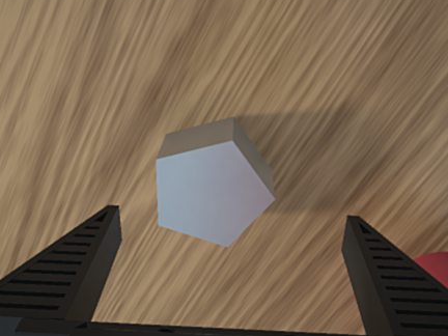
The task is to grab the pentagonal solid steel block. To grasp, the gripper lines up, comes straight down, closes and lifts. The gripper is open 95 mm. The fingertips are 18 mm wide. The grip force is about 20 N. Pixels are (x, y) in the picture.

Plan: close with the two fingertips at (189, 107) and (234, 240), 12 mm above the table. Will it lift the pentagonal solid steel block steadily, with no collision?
Yes.
